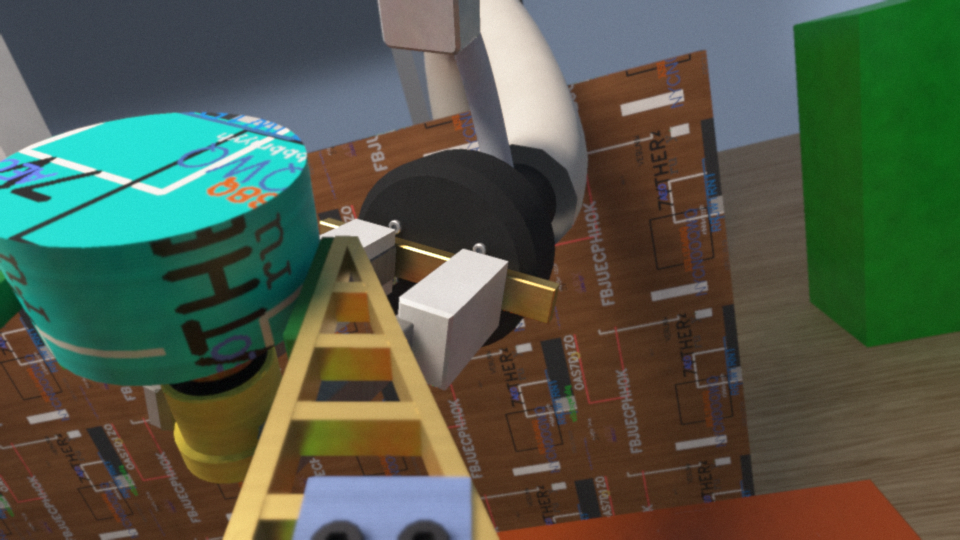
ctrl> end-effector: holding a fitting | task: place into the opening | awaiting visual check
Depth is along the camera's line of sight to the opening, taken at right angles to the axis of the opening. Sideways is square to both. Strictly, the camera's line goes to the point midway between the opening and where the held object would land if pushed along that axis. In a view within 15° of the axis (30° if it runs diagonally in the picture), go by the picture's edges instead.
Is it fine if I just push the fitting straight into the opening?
Yes. It's lined up and straight, so push it straight in.
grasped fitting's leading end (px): [217, 351]
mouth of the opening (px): [218, 359]
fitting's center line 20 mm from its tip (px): [189, 270]
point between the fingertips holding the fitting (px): [197, 246]
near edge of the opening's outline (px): [228, 389]
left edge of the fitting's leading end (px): [172, 366]
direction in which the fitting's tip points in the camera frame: [-0.04, 0.81, 0.59]
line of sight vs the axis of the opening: 49°
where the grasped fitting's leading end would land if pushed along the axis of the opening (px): [219, 359]
